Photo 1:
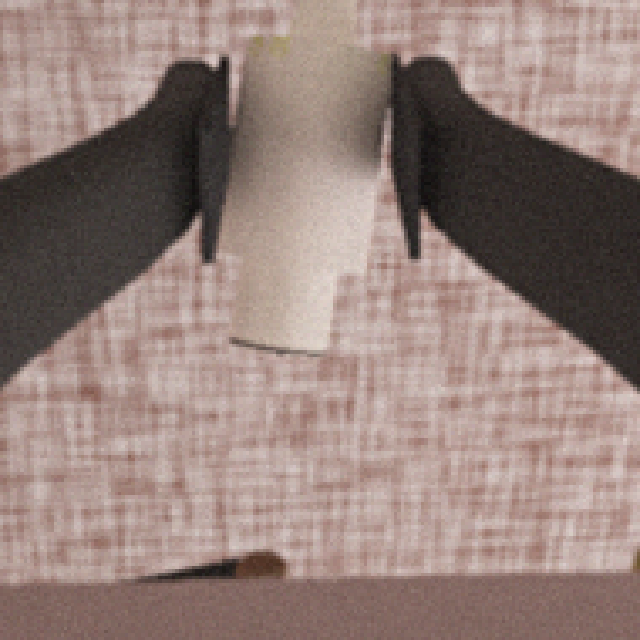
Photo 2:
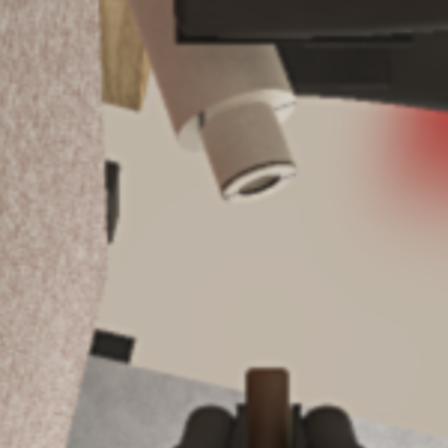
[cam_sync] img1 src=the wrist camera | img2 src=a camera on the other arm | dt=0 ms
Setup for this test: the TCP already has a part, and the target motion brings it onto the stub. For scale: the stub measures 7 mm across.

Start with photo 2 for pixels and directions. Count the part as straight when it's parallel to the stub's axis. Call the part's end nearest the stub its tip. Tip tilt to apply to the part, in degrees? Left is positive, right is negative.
+19°
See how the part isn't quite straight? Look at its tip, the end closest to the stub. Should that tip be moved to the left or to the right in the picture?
Left
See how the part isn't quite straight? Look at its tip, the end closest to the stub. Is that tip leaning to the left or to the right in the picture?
Right
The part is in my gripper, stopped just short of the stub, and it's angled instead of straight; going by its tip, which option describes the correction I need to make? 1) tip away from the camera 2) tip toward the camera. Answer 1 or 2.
1
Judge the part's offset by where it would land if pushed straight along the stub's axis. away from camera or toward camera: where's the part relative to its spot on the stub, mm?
away from camera, 2.4 mm
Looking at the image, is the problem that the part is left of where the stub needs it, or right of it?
It's left of it.
